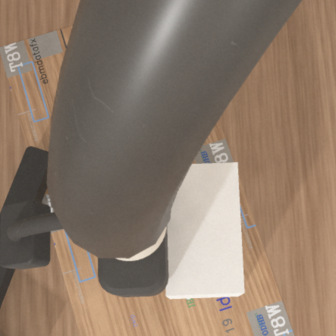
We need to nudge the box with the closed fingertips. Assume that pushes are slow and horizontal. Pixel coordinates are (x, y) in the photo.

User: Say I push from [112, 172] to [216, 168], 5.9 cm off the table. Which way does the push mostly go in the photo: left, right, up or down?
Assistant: right

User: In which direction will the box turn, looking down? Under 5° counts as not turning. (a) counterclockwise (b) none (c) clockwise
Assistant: c
